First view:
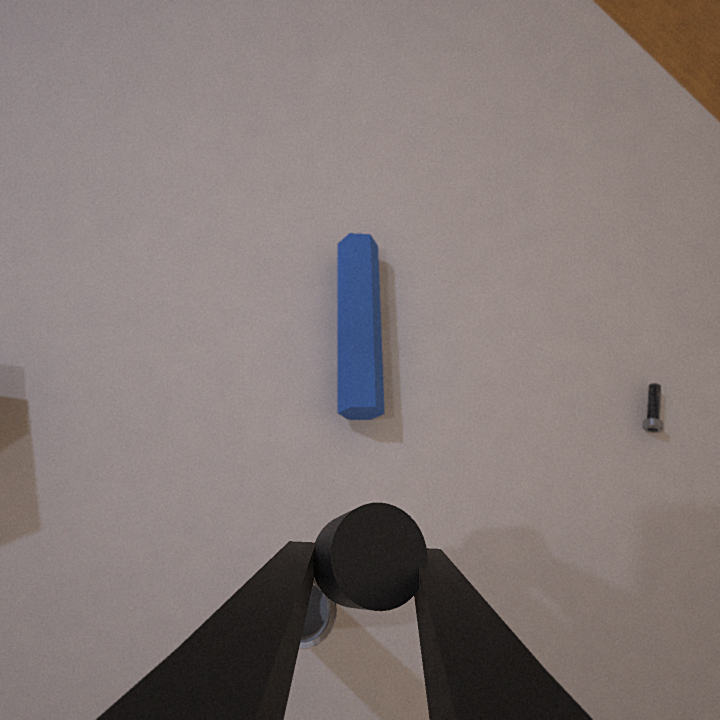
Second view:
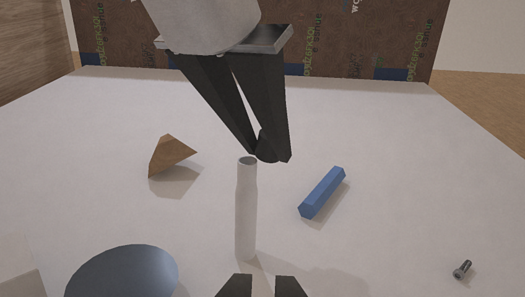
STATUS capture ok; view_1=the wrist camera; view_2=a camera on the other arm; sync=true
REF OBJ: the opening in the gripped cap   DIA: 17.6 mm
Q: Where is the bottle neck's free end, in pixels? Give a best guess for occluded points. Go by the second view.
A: (247, 160)

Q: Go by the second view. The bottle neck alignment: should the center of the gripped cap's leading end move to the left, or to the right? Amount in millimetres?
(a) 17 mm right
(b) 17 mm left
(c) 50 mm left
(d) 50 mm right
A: b

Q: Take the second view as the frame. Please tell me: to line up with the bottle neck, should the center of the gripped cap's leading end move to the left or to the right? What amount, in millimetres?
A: 17 mm left

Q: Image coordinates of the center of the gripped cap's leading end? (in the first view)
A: (354, 559)

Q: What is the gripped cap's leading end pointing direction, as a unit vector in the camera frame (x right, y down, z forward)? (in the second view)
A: [-0.18, 0.83, 0.53]

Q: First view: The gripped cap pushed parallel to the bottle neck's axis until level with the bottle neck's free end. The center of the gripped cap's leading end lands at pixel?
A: (353, 560)

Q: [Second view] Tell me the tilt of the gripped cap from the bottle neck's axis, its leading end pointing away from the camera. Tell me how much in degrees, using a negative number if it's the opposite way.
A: 6

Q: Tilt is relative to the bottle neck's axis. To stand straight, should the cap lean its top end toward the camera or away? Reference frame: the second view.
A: away

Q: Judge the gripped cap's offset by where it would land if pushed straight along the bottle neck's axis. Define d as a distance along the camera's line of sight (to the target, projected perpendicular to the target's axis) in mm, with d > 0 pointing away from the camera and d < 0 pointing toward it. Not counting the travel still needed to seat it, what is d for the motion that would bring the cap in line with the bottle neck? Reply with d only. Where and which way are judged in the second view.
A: -4

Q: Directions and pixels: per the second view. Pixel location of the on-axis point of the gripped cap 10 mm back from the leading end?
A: (270, 145)

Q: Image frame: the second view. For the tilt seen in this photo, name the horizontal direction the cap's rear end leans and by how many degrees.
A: Right, 8°

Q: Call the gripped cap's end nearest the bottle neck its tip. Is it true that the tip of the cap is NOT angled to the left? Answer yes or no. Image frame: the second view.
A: no

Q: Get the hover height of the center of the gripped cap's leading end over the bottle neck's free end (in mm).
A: 3

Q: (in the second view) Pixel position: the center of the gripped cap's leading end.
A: (267, 155)

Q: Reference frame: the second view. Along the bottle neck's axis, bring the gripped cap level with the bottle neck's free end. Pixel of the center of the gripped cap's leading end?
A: (267, 159)

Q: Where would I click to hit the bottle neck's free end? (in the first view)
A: (303, 611)

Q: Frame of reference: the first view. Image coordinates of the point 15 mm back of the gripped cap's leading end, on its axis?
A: (372, 556)
